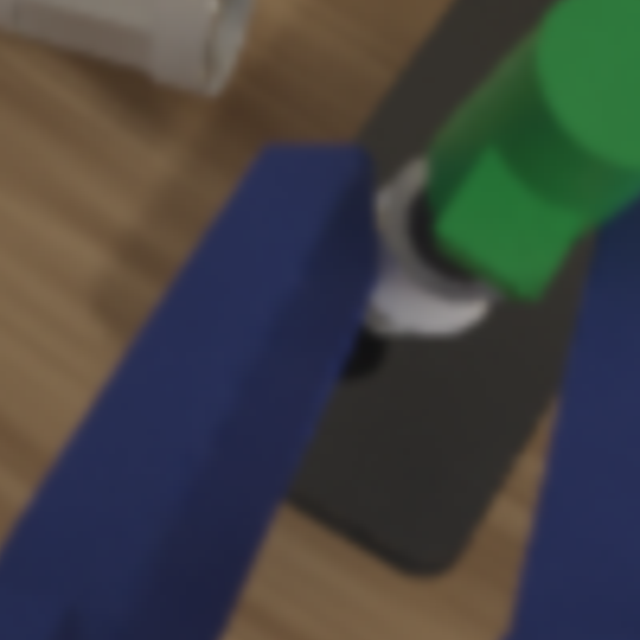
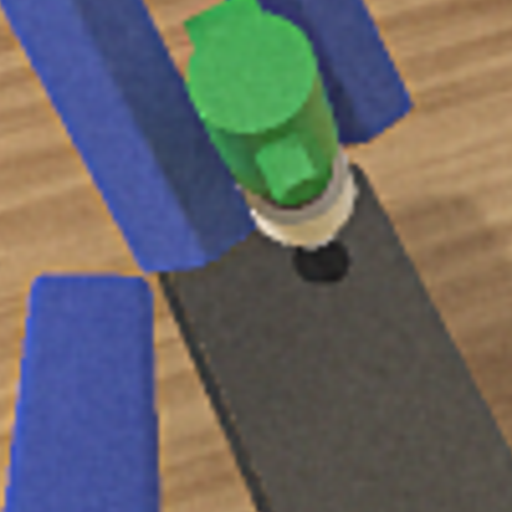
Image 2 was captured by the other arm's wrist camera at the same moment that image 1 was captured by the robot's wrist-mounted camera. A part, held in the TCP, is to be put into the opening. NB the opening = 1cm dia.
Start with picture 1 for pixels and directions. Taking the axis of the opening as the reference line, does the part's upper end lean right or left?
Right

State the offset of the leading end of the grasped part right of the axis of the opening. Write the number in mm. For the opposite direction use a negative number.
4.5

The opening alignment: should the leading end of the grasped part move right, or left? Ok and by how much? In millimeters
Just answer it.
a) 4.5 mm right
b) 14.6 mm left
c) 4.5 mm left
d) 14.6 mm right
c
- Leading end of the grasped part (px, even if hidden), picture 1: (387, 295)
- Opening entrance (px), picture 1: (347, 343)
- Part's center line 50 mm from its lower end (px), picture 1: (564, 133)
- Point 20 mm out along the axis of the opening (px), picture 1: (347, 291)
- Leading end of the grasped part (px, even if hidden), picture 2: (312, 220)
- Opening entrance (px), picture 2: (321, 260)
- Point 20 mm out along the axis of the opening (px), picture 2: (329, 200)
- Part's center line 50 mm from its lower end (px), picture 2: (265, 109)
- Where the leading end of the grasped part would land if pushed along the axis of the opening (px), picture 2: (305, 277)
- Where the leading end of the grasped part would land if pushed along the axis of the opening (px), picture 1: (383, 345)

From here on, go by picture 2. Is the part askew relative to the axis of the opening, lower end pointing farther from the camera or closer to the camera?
Farther

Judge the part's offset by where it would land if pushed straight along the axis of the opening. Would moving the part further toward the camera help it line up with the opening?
No

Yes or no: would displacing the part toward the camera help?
No

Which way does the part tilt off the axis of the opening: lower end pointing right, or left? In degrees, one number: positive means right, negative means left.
9
